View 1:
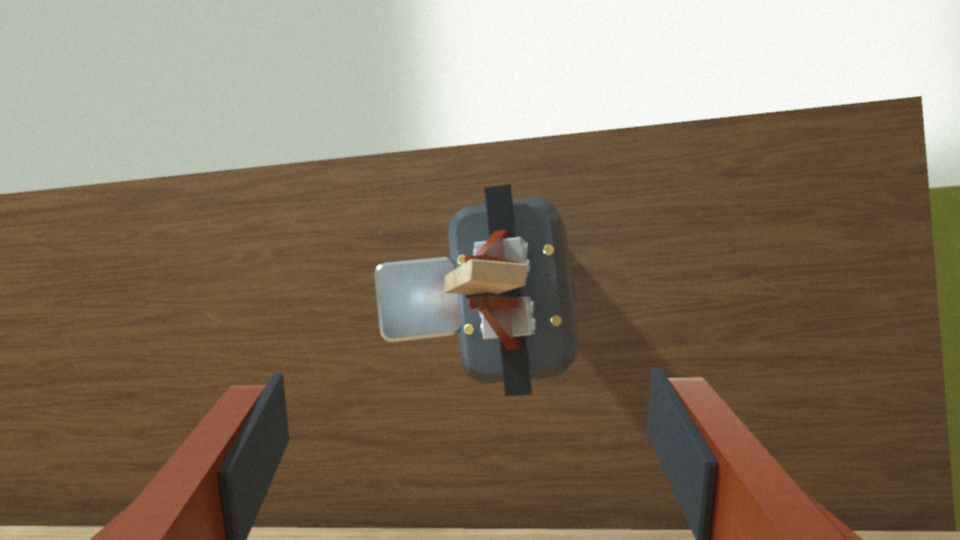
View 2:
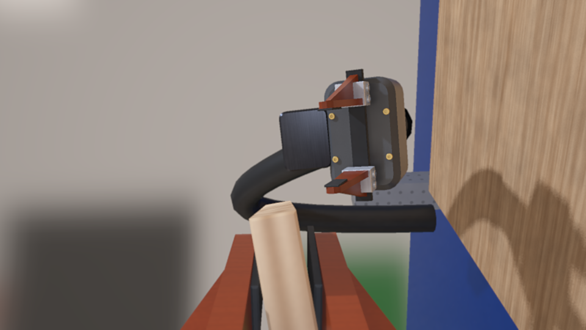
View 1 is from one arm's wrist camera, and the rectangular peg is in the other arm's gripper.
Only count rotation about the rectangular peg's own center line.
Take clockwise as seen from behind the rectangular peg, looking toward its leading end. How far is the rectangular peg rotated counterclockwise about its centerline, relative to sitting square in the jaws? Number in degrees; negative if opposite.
9.5
